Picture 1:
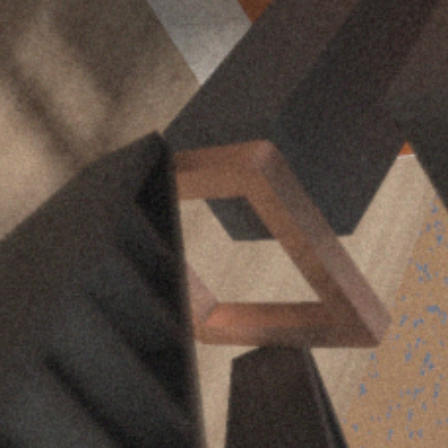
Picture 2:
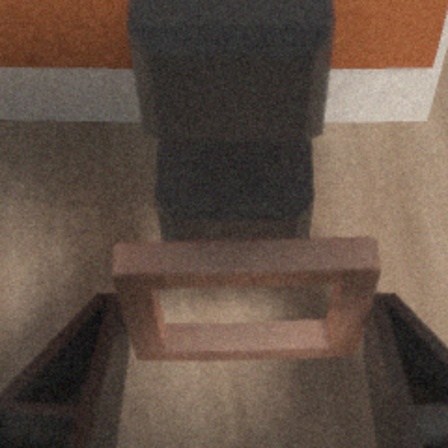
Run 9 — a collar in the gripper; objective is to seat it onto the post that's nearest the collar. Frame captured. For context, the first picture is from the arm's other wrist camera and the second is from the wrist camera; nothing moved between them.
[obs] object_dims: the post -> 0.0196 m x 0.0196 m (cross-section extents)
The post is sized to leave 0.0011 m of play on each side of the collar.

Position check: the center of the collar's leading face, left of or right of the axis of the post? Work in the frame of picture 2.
Right

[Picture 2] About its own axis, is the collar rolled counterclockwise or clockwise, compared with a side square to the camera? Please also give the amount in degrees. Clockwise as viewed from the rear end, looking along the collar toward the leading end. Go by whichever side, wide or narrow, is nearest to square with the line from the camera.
Clockwise, 1 degree

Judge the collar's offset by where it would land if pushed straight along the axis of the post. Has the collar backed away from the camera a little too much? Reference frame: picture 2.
No

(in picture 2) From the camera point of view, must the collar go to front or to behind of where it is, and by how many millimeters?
To behind, 2.5 mm

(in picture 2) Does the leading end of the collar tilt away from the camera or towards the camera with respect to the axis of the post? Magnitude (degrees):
Away, 1 degree
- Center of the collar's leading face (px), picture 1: (238, 242)
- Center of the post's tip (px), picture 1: (247, 195)
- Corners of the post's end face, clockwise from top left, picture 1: (171, 153), (263, 142), (324, 236), (232, 241)
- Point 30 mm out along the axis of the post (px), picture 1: (114, 373)
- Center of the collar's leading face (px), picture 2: (245, 291)
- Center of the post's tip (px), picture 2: (235, 246)
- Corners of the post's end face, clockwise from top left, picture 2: (171, 219), (297, 220), (292, 269), (178, 269)
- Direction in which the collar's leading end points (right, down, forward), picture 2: [-0.03, -0.74, 0.67]
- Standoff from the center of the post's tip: 7.3 mm
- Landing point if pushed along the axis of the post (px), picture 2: (245, 238)
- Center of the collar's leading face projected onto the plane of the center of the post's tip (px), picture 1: (267, 202)
